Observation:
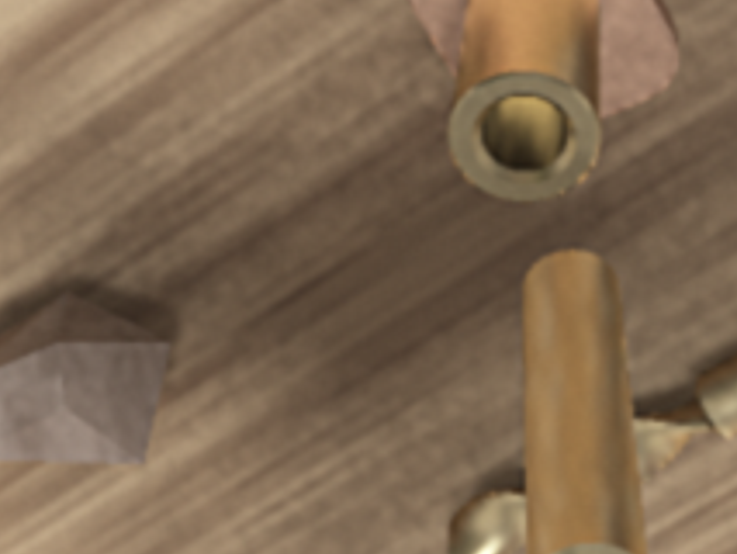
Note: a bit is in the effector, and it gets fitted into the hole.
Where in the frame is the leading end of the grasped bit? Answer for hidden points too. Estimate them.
(570, 284)
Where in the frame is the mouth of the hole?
(524, 139)
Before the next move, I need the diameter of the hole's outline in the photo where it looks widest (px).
88
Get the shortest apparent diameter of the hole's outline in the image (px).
76
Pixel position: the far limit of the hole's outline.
(522, 177)
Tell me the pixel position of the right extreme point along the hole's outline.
(568, 141)
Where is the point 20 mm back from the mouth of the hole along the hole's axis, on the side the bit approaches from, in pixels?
(515, 252)
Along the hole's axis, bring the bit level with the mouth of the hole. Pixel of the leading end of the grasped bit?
(573, 135)
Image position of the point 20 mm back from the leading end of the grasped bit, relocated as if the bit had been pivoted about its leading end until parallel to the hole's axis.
(567, 437)
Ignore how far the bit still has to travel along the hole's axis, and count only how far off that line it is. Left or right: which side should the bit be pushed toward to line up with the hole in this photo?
left
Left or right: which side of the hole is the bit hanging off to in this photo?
right
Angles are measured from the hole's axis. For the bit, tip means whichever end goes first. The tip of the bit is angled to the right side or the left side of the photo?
It is angled to the left side.
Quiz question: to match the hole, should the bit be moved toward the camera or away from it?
Away from it
